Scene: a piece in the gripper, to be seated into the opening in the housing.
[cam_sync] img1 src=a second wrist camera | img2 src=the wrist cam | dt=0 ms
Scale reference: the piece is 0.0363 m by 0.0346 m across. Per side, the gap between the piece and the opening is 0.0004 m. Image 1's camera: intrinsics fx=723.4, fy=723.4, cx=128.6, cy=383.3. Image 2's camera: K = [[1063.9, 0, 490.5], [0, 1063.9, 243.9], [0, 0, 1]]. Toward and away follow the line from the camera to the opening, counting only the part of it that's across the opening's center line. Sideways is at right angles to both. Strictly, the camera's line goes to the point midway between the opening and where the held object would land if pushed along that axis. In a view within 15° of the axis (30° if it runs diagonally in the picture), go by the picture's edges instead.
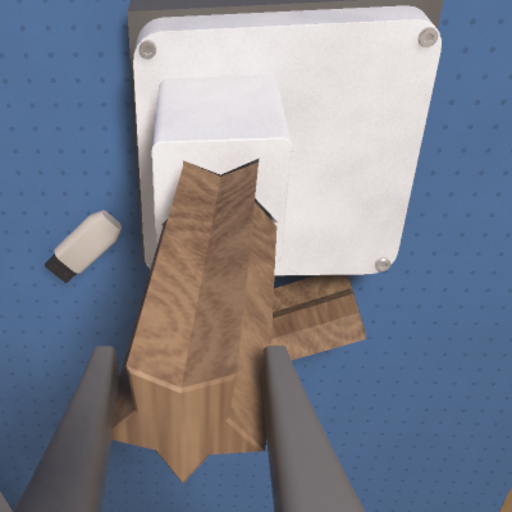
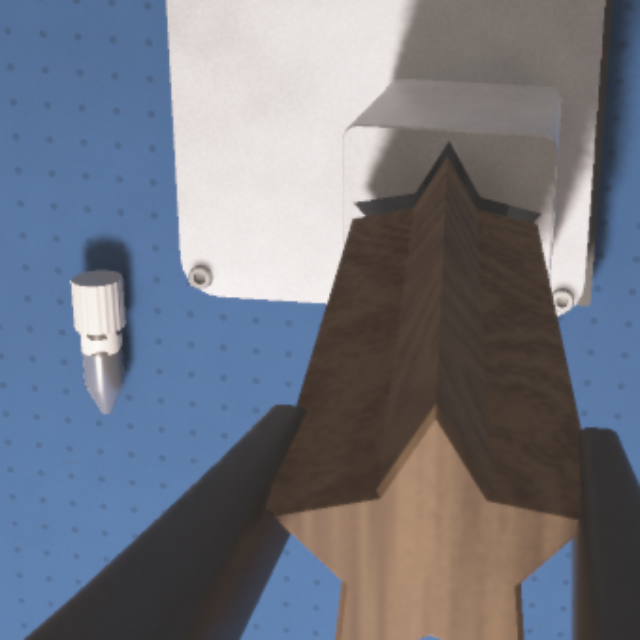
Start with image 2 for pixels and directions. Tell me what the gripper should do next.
Swing the piece's back end 6° left, pivoting on its tip. Move the piece 1.3 mm toward the camera. Then guide it straight in.
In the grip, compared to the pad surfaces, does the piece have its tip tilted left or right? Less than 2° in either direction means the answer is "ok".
left
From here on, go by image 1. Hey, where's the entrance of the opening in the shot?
(219, 206)
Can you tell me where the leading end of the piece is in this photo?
(220, 206)
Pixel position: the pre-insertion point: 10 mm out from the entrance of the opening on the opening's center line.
(220, 222)
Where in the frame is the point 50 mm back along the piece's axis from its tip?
(204, 294)
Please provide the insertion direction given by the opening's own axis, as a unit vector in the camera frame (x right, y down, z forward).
[0.07, -0.67, 0.74]
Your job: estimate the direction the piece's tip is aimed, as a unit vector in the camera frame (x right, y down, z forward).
[0.18, -0.65, 0.74]
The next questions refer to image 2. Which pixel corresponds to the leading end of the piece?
(444, 248)
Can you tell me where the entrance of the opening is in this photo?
(446, 237)
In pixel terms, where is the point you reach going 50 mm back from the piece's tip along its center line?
(440, 358)
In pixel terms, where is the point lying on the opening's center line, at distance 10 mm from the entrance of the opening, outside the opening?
(440, 253)
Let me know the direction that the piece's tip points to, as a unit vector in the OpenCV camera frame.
[-0.03, -0.34, 0.94]
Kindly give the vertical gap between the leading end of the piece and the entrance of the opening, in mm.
2.7 mm
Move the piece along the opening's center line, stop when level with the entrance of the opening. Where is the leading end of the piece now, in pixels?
(446, 244)
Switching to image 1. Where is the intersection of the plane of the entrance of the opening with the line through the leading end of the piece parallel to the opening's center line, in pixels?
(220, 202)
